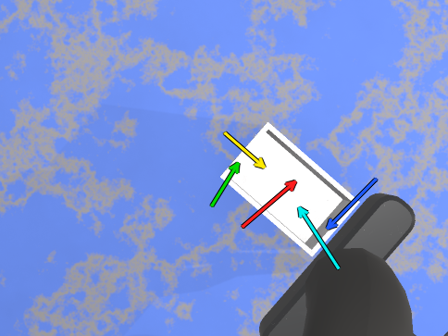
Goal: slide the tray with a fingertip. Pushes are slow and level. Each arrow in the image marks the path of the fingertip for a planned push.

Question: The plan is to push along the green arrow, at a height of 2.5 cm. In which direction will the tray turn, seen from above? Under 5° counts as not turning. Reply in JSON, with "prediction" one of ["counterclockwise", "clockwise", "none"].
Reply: {"prediction": "clockwise"}
